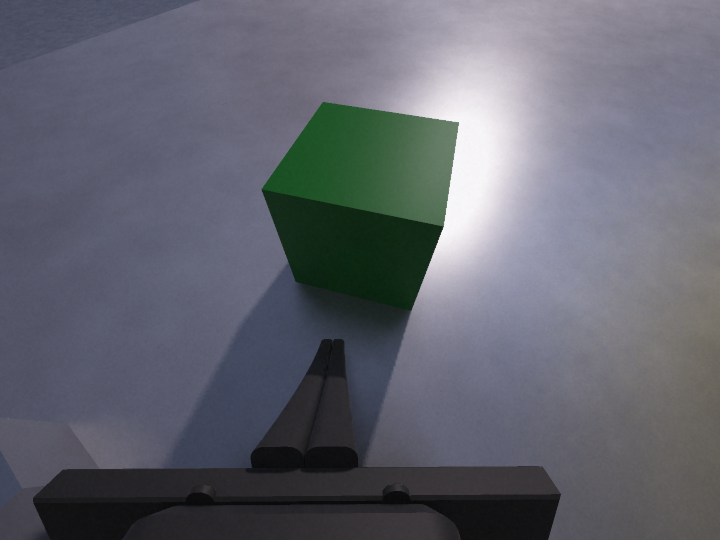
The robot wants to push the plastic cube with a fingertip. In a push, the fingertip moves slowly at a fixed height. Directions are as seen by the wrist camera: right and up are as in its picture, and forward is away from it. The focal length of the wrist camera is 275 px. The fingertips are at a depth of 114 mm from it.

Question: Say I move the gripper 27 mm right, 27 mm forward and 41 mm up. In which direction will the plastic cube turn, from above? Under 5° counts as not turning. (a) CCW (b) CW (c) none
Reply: a
